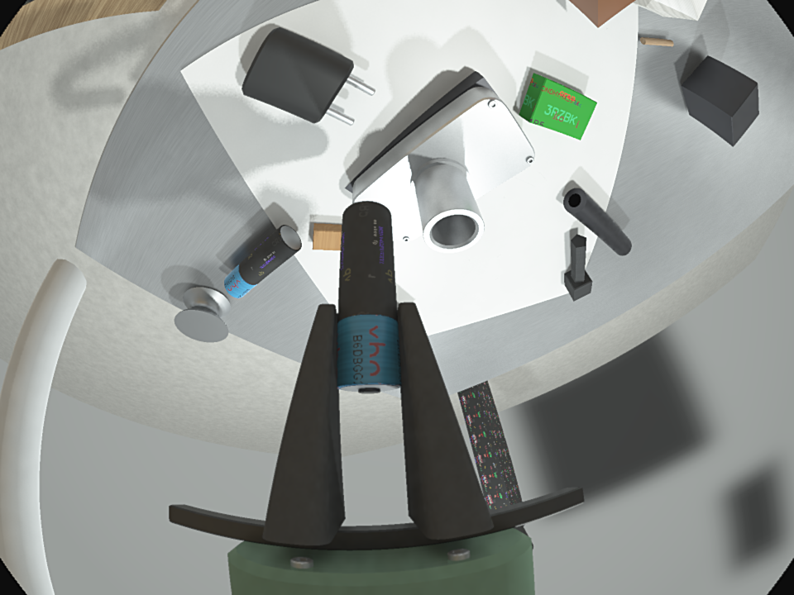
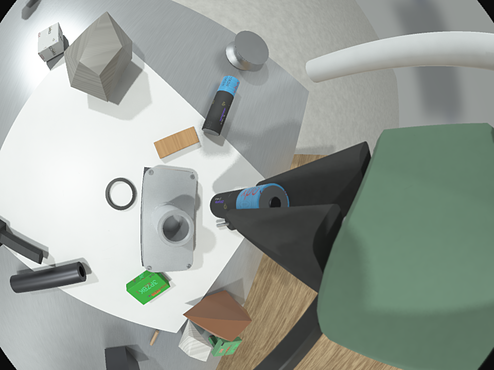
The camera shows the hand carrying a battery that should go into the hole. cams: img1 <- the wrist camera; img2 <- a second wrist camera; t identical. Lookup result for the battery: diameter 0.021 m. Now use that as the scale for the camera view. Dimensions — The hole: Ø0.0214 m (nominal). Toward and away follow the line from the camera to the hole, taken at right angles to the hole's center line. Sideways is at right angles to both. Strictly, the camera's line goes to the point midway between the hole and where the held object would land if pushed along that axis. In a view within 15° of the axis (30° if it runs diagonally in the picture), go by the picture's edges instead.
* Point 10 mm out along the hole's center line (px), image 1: (458, 248)
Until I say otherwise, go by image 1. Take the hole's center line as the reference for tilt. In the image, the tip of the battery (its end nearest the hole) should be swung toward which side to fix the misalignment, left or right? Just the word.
left
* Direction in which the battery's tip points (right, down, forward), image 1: [-0.05, -0.91, 0.41]
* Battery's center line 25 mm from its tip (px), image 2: (234, 205)
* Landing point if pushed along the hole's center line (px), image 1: (367, 214)
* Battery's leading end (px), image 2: (221, 205)
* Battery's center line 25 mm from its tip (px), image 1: (367, 267)
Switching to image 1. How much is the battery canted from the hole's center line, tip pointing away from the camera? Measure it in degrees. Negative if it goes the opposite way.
-7
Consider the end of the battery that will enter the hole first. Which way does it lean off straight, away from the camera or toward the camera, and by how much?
Toward the camera, 7°
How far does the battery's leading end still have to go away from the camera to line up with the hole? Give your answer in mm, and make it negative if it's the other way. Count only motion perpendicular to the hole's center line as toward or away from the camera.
19.3
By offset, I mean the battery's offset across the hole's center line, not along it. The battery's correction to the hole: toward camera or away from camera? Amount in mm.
Away from camera, 19.3 mm.
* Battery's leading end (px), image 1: (367, 216)
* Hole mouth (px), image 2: (176, 228)
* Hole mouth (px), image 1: (454, 232)
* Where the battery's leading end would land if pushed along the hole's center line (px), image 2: (220, 205)
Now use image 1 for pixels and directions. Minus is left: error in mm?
-37.3 mm
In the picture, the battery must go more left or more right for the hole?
More right
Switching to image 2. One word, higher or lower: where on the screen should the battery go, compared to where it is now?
lower
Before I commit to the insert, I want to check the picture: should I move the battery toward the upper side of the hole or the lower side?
Move it toward the lower side in the picture.
